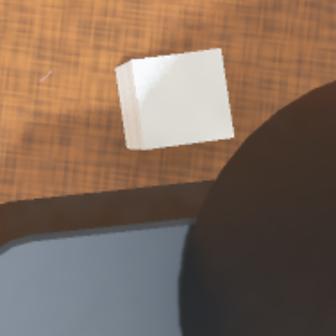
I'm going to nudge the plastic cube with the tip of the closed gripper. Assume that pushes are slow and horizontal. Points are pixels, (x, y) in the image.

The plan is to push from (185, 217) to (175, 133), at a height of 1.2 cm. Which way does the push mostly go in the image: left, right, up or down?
up

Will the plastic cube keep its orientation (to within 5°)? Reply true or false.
true
